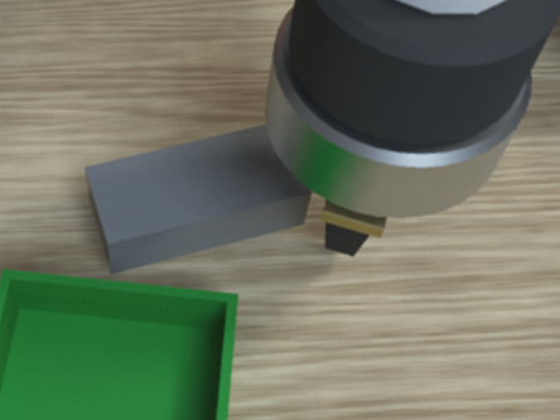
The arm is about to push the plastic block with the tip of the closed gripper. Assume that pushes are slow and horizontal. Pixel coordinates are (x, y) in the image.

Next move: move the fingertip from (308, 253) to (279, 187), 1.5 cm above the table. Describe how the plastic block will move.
It slides, and turns counterclockwise by about 20° (seen from above).
